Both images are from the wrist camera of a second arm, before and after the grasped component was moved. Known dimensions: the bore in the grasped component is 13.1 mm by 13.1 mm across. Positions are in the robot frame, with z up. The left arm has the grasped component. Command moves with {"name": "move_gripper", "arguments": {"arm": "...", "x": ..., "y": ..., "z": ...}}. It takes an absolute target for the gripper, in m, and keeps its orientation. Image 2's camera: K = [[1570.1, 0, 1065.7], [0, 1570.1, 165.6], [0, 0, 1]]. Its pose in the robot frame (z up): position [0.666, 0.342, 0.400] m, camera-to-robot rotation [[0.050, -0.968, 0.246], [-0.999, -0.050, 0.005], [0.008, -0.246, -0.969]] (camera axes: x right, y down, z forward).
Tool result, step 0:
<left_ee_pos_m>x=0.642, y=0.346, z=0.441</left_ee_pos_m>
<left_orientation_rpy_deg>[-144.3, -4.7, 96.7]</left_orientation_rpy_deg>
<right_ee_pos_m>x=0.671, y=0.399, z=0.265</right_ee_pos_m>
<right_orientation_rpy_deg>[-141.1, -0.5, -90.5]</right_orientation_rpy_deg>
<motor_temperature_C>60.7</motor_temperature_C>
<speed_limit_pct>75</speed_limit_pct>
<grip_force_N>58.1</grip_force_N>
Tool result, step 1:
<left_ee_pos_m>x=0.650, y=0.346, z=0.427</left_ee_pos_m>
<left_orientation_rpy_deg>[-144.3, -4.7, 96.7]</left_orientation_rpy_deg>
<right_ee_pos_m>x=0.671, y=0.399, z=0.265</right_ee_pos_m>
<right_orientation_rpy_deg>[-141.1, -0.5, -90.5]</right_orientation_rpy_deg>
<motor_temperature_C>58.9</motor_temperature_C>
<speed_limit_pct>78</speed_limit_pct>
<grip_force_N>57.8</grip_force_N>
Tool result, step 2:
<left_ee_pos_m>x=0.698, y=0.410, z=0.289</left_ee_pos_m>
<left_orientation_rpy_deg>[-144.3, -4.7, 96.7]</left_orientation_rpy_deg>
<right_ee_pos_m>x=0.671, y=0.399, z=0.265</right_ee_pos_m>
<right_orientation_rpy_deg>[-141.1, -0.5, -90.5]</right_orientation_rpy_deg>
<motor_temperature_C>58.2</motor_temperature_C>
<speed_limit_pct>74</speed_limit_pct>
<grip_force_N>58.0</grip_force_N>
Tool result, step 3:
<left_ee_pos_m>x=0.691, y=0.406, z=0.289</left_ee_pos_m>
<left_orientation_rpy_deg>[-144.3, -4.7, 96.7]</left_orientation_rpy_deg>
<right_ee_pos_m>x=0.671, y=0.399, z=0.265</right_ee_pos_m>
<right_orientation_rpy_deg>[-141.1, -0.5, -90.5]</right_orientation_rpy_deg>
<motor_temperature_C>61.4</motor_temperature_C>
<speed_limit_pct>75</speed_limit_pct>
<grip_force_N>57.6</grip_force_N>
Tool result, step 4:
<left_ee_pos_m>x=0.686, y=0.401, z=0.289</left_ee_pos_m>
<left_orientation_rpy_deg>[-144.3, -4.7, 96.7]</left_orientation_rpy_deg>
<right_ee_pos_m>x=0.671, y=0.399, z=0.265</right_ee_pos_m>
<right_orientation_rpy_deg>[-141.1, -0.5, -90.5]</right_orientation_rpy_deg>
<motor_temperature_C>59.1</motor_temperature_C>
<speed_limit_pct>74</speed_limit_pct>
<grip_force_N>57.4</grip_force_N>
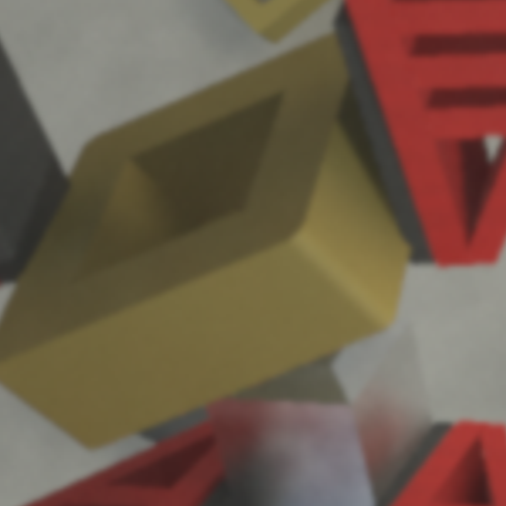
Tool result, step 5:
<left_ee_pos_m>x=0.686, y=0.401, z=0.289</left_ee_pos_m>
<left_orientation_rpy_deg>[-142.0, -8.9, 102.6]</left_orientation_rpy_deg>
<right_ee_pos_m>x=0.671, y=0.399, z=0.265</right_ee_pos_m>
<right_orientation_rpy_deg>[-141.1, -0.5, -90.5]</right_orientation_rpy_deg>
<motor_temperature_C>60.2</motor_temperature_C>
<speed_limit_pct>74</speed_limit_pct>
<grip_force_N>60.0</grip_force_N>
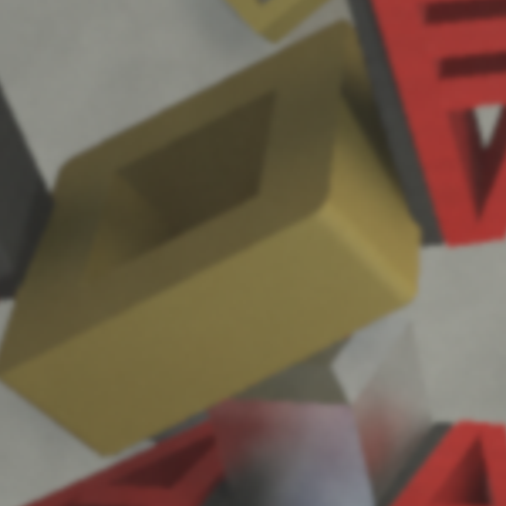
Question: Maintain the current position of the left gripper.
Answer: {"name": "move_gripper", "arguments": {"arm": "left", "x": 0.686, "y": 0.401, "z": 0.289}}
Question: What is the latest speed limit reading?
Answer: 74%
